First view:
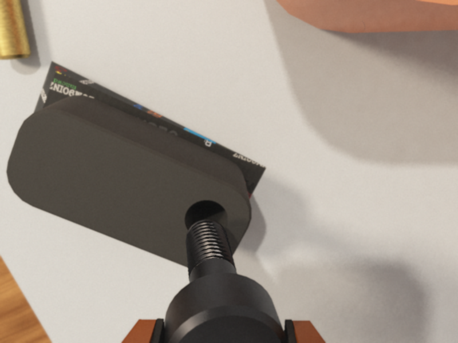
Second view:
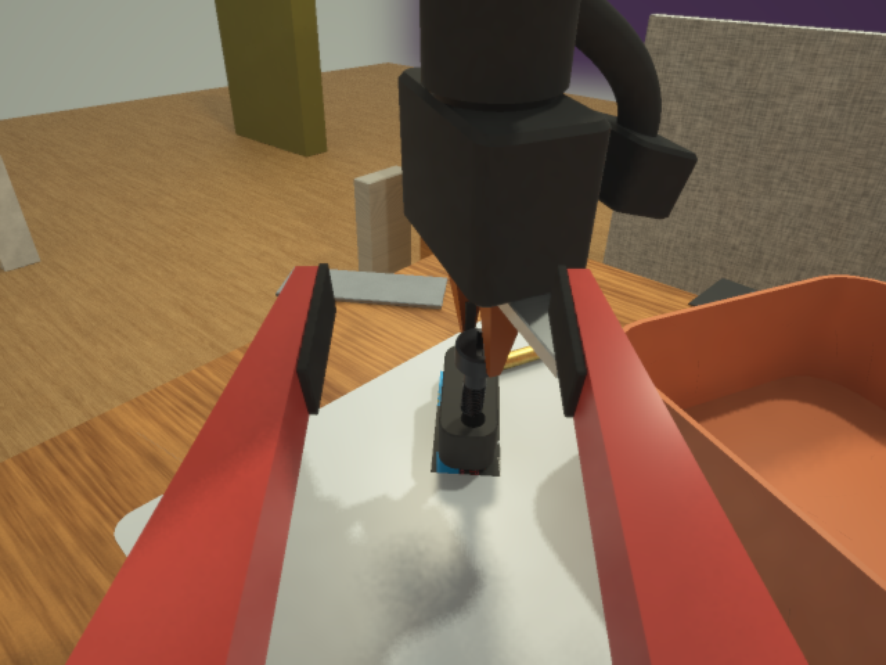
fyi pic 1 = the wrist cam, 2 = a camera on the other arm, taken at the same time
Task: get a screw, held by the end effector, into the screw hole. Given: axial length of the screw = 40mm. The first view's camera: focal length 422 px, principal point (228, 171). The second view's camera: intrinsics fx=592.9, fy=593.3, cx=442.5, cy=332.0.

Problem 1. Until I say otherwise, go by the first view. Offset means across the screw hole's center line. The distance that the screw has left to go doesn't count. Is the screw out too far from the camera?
Yes

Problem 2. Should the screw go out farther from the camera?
No

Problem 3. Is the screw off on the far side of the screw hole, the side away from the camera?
Yes

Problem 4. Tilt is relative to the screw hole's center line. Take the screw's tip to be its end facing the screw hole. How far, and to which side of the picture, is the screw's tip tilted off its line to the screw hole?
5° to the left
